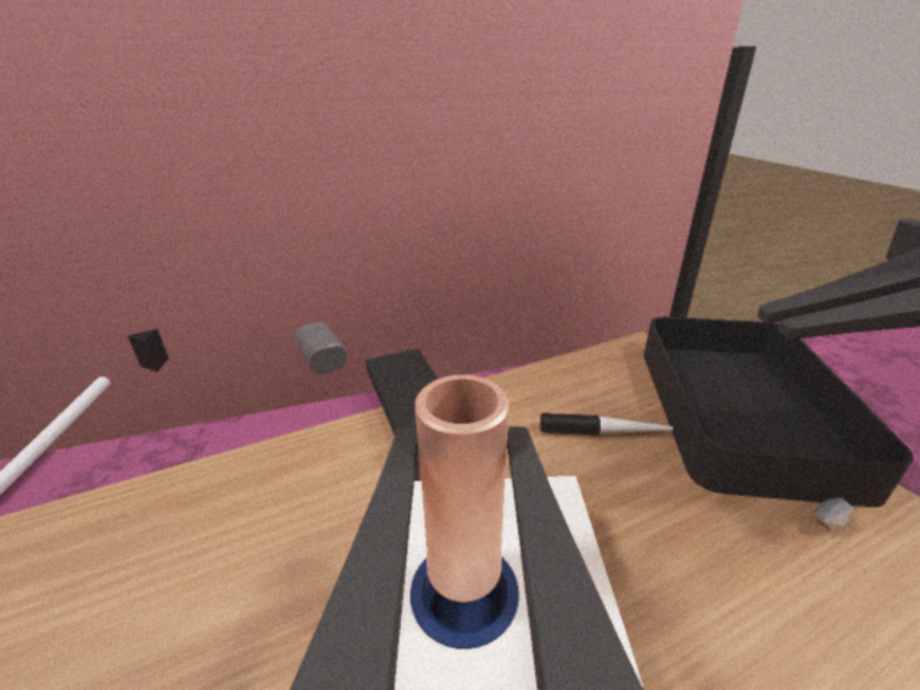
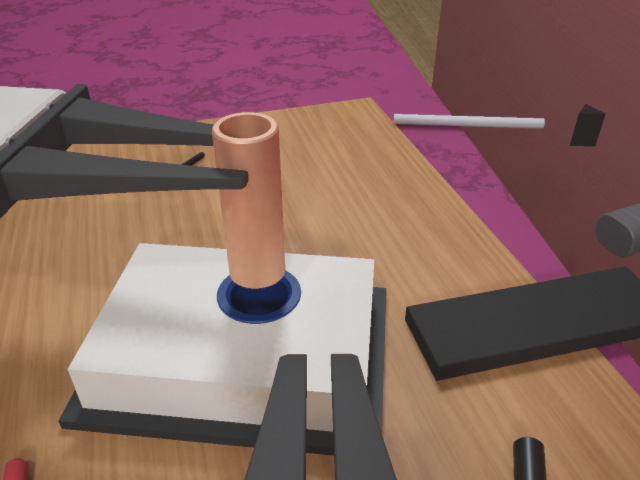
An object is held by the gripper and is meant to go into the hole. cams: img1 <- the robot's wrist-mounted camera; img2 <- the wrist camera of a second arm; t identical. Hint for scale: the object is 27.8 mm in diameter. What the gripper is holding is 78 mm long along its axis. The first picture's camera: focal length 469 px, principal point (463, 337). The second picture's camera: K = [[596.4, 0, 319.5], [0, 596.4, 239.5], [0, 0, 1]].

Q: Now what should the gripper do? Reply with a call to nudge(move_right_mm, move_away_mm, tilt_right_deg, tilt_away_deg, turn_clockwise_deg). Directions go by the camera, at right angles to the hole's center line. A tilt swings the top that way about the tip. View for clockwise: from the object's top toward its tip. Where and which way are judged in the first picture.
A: nudge(0.0, -0.2, 0, 0, 0)
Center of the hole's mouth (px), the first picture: (464, 589)
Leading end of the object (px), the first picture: (464, 565)
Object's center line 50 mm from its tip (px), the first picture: (462, 469)
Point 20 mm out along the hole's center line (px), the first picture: (464, 556)
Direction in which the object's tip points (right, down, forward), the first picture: [0.01, 0.87, 0.50]
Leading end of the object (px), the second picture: (257, 269)
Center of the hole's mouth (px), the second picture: (259, 291)
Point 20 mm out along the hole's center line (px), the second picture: (256, 261)
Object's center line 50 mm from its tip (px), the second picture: (250, 183)
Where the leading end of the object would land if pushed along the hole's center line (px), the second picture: (259, 291)
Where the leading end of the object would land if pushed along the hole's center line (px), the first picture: (464, 588)
